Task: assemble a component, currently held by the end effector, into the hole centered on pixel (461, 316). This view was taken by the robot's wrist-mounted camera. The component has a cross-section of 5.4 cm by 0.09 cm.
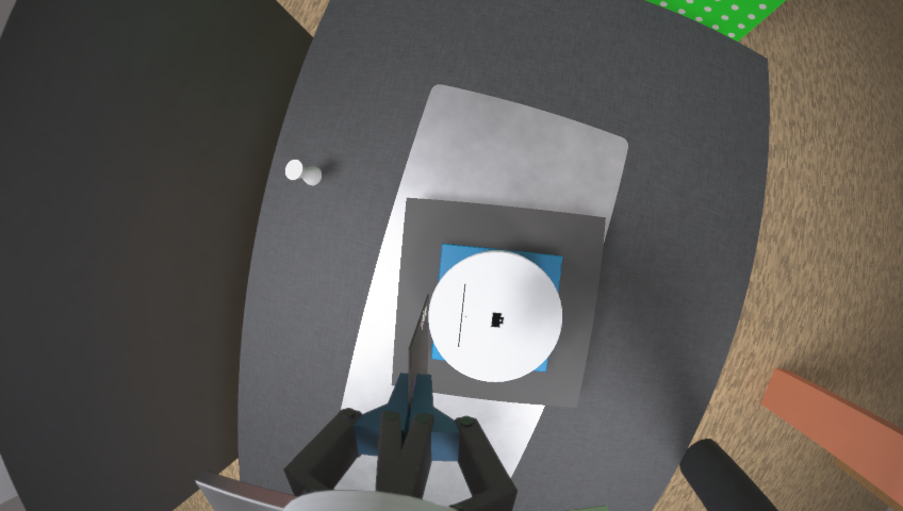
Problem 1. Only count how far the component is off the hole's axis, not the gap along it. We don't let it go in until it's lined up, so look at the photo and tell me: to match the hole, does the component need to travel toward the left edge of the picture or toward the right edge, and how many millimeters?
Toward the right edge, 11.7 mm

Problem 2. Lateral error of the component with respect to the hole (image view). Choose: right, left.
Left

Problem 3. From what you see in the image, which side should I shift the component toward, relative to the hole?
The right

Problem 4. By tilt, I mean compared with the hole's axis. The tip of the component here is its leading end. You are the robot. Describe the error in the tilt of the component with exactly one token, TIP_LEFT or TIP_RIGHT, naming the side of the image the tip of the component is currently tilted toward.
TIP_LEFT

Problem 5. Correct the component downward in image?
Yes

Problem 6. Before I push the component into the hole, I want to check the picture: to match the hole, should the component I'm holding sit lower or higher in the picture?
lower

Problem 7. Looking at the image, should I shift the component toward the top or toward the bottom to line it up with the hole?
Shift it toward the bottom of the image.

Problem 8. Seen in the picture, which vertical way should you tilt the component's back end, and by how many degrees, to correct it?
Up, 4°

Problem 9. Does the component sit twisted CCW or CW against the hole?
It sits twisted 3° CCW.

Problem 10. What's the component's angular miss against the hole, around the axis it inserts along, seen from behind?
3 degrees counterclockwise
